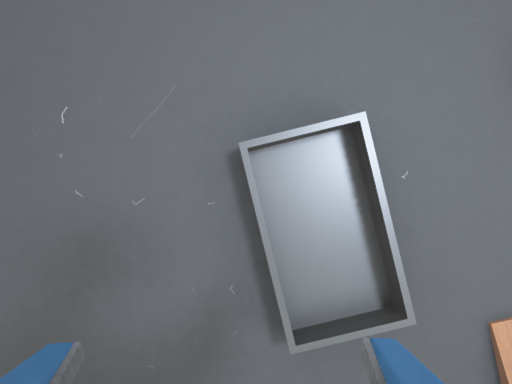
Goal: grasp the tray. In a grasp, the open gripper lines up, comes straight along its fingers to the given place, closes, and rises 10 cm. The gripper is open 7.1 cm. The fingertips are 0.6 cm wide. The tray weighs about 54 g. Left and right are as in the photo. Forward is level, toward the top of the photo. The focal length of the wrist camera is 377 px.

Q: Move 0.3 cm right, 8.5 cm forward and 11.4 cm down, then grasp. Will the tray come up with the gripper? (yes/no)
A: no

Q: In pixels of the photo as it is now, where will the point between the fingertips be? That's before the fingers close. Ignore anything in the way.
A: (246, 106)

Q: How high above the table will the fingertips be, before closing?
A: 2.4 cm
